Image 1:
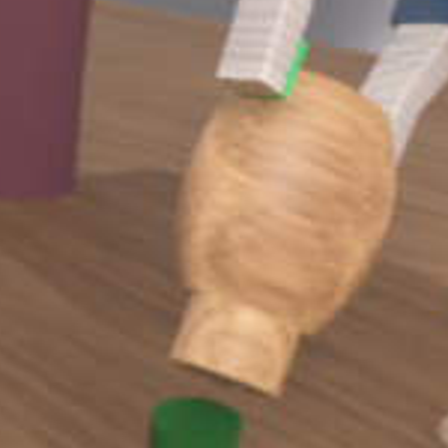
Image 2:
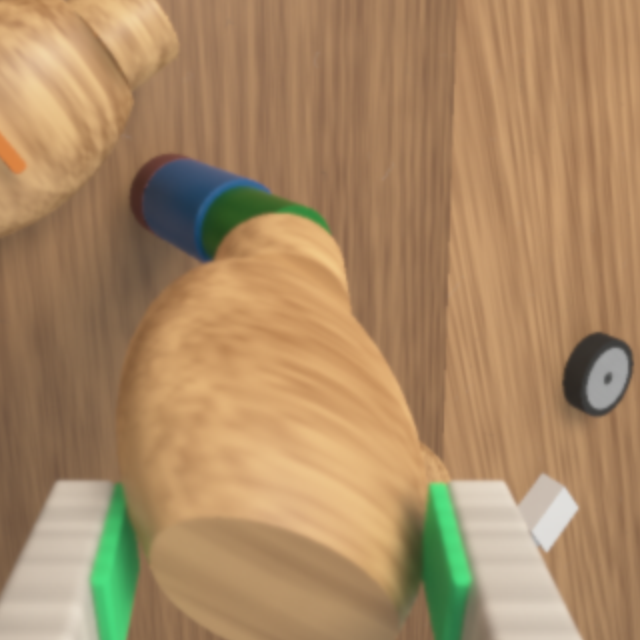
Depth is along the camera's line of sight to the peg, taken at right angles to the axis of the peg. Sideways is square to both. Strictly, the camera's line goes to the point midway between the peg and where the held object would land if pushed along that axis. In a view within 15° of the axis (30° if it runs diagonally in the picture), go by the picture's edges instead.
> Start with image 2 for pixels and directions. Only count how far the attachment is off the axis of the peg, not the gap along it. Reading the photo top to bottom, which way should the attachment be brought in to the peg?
Toward the top

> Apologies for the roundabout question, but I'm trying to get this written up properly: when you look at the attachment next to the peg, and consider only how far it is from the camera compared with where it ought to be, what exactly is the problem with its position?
It's too close to the camera

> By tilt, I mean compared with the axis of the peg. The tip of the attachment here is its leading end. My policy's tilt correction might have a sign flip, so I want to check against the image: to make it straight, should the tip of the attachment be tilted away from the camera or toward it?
The tip should be tilted toward the camera.

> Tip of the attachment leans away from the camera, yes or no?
Yes

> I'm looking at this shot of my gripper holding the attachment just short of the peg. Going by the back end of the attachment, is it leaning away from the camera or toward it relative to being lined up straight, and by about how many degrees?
Toward the camera, 21°

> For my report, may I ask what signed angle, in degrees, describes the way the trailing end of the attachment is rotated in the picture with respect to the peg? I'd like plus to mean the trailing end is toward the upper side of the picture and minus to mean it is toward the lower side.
-26°

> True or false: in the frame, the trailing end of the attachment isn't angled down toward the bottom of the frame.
False
